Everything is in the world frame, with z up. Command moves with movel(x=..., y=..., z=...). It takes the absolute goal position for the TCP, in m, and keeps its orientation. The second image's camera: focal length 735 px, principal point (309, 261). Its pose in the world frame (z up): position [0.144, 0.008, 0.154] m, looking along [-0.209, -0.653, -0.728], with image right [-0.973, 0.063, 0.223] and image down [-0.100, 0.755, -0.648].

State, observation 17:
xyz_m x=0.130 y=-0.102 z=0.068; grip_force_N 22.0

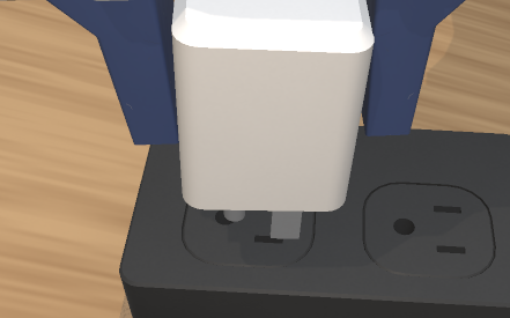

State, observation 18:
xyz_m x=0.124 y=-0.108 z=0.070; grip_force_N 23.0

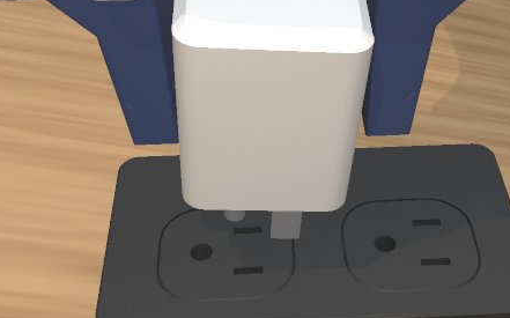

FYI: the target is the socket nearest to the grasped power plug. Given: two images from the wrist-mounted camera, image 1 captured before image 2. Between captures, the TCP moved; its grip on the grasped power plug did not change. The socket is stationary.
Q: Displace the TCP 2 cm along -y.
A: movel(x=0.124, y=-0.128, z=0.070)
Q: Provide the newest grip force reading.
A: 23.0 N
